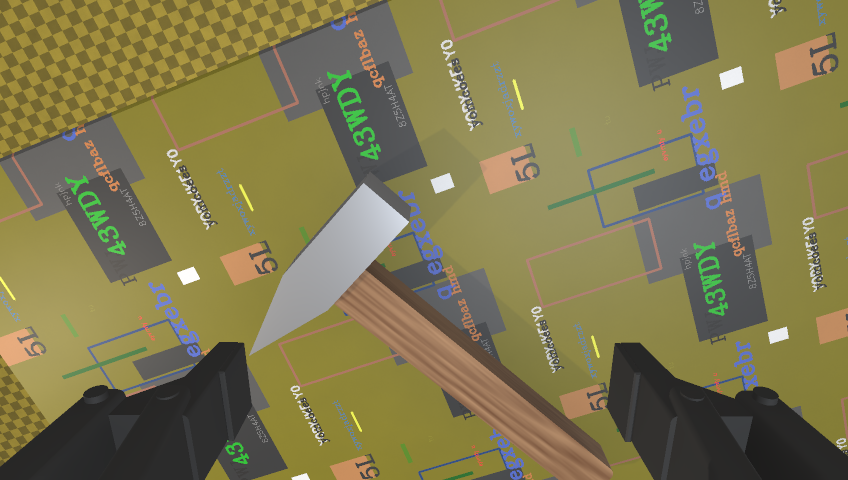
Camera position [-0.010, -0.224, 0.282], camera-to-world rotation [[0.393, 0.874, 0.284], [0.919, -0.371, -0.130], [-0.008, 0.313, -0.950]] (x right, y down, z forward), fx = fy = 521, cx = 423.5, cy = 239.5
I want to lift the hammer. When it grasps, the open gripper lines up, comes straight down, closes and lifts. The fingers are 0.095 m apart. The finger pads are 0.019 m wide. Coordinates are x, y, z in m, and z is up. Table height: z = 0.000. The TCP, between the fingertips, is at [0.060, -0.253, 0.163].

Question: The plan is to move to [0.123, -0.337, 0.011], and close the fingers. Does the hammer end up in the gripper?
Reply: No.

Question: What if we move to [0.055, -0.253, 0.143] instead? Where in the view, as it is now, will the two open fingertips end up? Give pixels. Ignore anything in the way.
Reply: [263, 320] and [584, 320]

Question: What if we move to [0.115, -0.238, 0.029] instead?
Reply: [406, 306] and [584, 306]

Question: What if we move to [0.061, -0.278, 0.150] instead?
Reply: [191, 378] and [513, 379]

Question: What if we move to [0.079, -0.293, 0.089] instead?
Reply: [245, 342] and [472, 342]
